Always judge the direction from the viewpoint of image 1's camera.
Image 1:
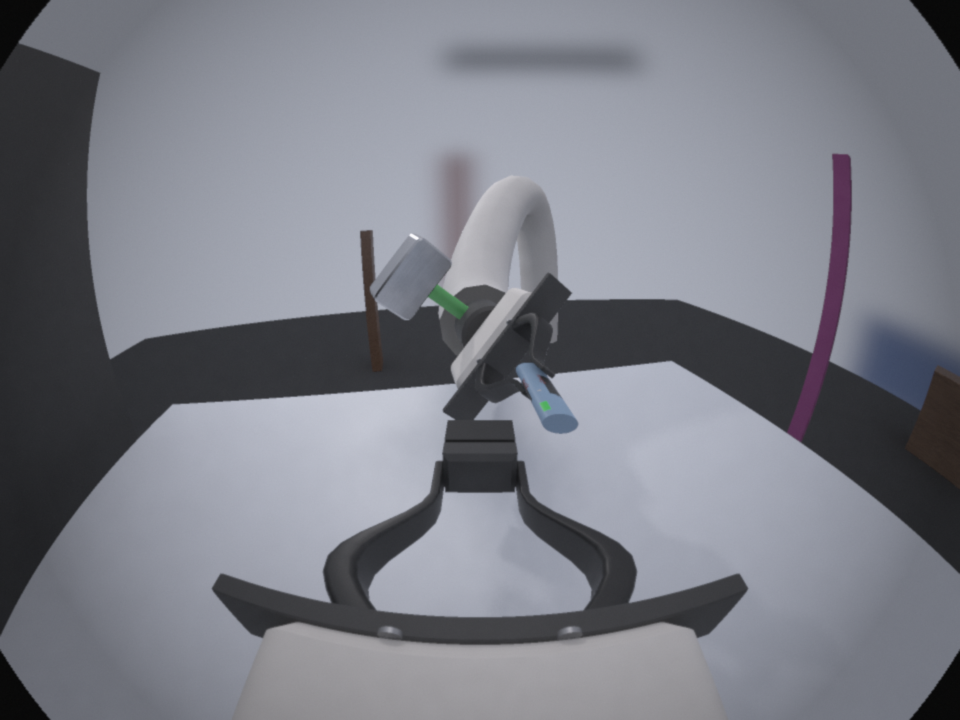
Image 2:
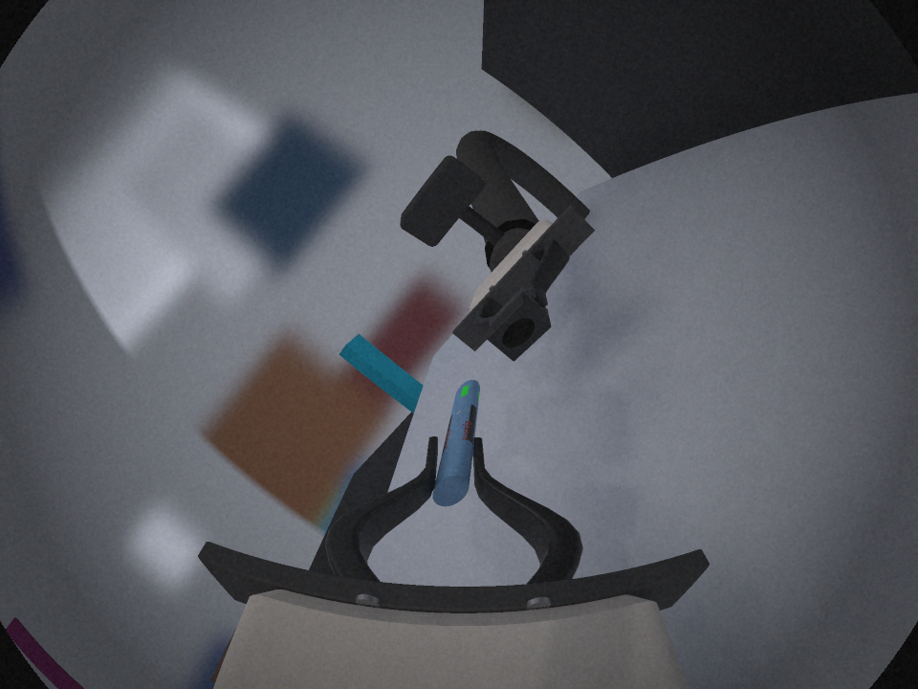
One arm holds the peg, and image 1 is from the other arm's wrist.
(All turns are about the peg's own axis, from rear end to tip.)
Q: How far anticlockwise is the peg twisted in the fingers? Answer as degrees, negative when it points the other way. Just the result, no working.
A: +26
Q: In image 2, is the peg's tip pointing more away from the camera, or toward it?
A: Away
